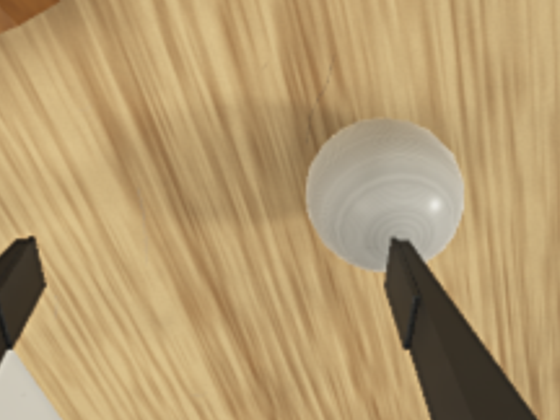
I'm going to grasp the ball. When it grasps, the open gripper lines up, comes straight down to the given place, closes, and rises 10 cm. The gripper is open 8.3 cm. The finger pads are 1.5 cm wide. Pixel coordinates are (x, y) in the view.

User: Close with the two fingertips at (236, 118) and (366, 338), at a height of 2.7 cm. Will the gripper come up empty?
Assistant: Yes
